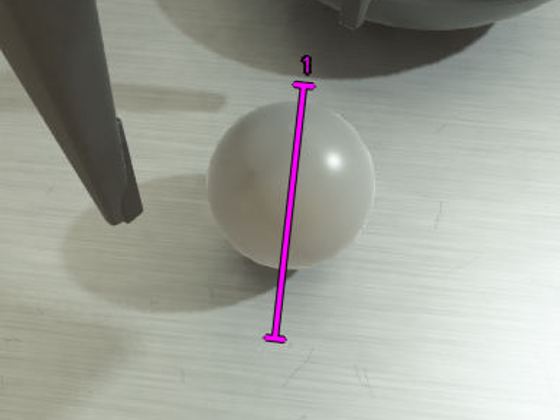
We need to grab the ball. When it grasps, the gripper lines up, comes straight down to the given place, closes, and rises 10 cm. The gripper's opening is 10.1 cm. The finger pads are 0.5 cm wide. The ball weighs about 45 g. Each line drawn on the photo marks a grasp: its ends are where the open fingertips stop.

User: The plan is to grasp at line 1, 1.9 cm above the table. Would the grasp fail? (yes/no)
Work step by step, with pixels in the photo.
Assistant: Open fingertips: (274, 338) and (303, 85)
Way in: clear.
The fingers overlap it by 3.3 cm from their tips.
Width at the pads: 5.1 cm
Once gripped, the pads press on it head-on.
Weight: about 45 g
Center of mass: (290, 185), 0.1 cm horizontally from the middle of where it's gripped
The pads can hold that.
Answer: no
